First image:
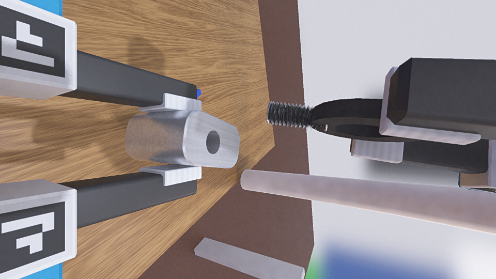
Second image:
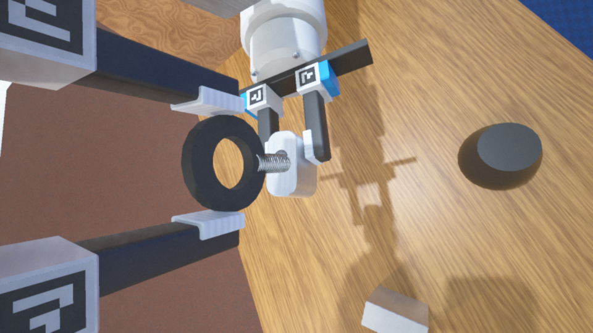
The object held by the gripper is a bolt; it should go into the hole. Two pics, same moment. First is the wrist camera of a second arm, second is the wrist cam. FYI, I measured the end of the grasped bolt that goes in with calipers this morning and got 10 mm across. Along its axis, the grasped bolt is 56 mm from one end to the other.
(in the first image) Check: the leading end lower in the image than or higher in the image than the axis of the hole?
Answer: Higher

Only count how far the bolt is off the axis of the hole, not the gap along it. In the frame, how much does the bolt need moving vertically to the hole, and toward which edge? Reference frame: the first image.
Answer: 12.5 mm, toward the bottom edge

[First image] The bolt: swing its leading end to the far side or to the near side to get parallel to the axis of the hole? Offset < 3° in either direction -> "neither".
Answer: Far side

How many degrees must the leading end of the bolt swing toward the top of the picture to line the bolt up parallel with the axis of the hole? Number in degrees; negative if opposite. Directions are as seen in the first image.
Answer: -8.1

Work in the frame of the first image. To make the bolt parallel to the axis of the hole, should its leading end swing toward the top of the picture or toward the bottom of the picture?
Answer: Down

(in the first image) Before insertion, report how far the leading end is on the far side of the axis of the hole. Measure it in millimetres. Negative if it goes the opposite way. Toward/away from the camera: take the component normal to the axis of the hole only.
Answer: 10.8
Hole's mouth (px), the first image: (213, 142)
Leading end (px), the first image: (269, 112)
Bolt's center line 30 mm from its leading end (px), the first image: (345, 121)
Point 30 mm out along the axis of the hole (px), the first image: (281, 144)
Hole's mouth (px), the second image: (280, 157)
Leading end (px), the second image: (283, 163)
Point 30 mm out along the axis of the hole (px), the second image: (251, 147)
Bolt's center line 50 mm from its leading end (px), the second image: (200, 163)
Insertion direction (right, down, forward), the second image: [0.45, 0.14, 0.88]
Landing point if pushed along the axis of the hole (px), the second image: (301, 168)
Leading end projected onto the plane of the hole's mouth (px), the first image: (226, 114)

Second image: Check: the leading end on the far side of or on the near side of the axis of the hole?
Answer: Near side
